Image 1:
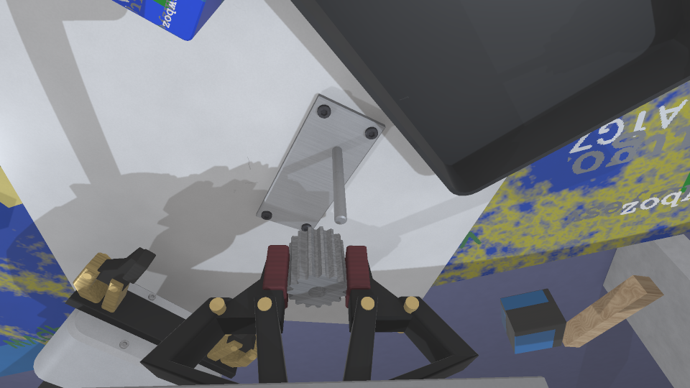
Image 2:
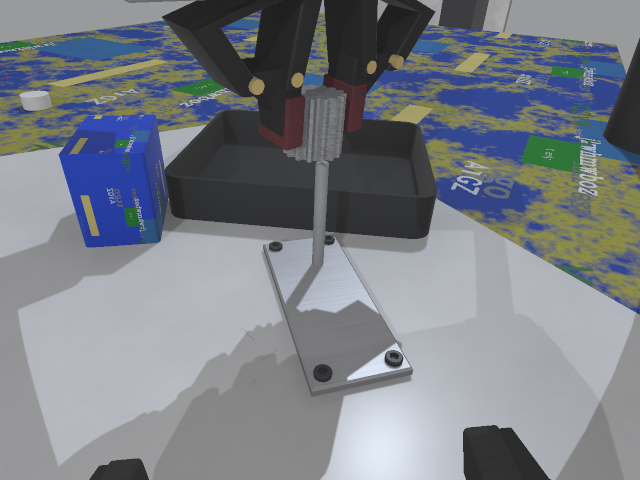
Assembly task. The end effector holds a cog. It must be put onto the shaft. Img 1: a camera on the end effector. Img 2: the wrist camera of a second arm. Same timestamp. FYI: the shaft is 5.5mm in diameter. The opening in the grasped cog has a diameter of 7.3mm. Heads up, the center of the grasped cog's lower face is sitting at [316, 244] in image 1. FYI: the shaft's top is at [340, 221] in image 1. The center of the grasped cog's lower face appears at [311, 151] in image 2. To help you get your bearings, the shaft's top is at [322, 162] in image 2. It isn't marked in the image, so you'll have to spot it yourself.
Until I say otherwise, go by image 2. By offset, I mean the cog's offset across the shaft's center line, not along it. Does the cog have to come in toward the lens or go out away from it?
out

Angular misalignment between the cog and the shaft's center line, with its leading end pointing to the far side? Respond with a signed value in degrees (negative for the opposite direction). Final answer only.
-2

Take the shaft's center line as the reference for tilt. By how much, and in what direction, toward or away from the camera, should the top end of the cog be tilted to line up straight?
2° toward the camera

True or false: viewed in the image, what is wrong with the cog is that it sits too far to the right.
False
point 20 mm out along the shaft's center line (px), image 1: [342, 259]
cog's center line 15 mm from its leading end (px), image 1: [317, 274]
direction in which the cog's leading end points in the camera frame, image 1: [-0.09, -0.67, 0.74]
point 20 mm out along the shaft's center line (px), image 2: [324, 114]
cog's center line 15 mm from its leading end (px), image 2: [314, 112]
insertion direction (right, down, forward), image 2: [-0.04, 0.84, 0.55]
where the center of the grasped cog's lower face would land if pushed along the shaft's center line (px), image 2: [311, 172]
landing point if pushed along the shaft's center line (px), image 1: [316, 228]
